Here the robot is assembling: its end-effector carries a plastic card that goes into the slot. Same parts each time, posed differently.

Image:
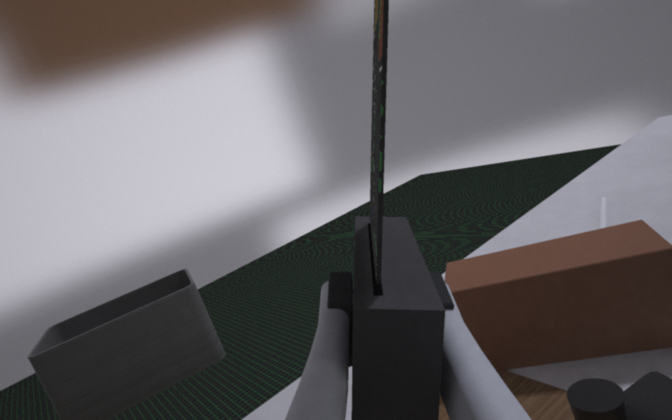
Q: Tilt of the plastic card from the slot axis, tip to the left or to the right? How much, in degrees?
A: 0.0°

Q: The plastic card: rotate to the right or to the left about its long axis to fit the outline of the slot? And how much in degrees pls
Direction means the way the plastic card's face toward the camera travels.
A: 0.0°

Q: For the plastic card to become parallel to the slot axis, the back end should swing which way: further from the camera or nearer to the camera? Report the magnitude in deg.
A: 0.0°

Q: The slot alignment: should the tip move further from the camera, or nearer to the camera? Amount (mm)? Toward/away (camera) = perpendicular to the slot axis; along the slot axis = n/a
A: 0 mm
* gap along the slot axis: 2 mm

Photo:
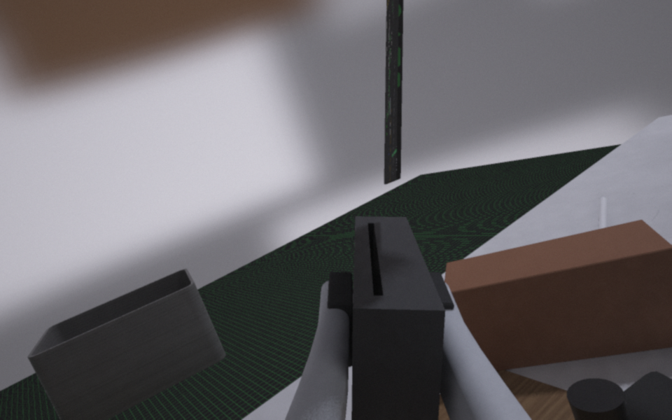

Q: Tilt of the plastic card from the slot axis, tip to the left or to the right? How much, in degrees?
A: 0.8° right

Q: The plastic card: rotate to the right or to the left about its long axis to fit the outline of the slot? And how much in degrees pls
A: 0.8° right

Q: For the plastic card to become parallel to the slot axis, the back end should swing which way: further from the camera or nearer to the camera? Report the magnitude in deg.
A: 11.1° nearer

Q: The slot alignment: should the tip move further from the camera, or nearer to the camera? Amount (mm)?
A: 7 mm nearer
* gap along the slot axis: 16 mm
